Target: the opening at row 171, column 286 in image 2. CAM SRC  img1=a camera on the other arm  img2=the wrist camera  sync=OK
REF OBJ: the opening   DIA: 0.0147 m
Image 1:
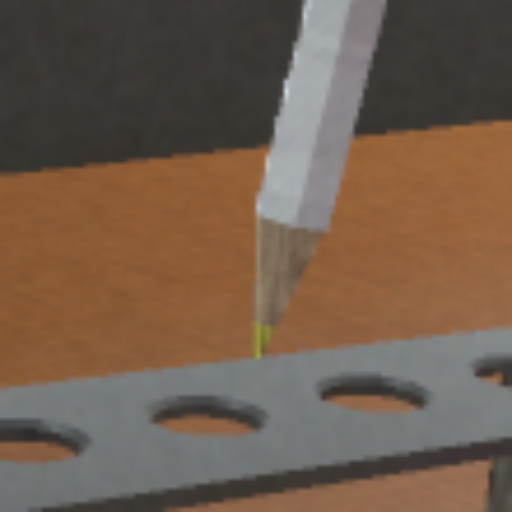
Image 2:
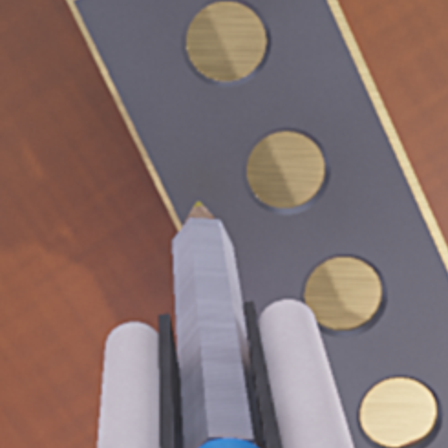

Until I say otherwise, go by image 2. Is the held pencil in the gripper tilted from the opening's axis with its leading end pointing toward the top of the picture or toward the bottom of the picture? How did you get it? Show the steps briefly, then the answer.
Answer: Leading end at [198, 204]
50 mm back along its center line: [213, 341]
If it were straight, that would be at [195, 278]
The difference has a component of 65.5 px toward the bottom of the picture
At about 7.24 px/mm, that's 65.5 / 7.24 = 9.0 mm
Its tail end leans asin(9.0 / 50) = 10° that way, so its leading end points toward the top of the picture
So: Up

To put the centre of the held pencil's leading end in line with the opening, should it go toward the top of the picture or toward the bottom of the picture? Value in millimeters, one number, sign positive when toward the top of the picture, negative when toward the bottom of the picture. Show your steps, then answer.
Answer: Leading end at [198, 204], opening at [286, 171]
Gap along the axis ≈ 12.9 mm
Pushed straight in, it lands at [198, 191]
Its miss has a component of 20.4 px toward the bottom of the picture
Scale that way ≈ 5.23 px/mm
Offset = 20.4 / 5.23 = 3.9 mm
So: 3.9

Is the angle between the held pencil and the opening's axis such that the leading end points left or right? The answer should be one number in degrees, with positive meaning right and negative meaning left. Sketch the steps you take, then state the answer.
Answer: Leading end at [198, 204]
50 mm back along its center line: [213, 341]
If it were straight, that would be at [195, 278]
The difference has a component of 18.0 px right
At about 7.52 px/mm, that's 18.0 / 7.52 = 2.4 mm
Its tail end leans asin(2.4 / 50) = 3° that way, so its leading end points left
So: -3
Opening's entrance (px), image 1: [206, 415]
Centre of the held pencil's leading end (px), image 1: [256, 357]
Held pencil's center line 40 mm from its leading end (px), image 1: [341, 20]
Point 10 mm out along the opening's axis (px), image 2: [290, 180]
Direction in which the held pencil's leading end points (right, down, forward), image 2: [0.00, -0.35, 0.94]
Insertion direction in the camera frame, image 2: [0.05, -0.18, 0.98]
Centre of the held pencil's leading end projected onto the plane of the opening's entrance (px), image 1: [249, 458]

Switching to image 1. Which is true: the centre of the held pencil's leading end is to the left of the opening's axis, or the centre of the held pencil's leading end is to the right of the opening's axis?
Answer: Right
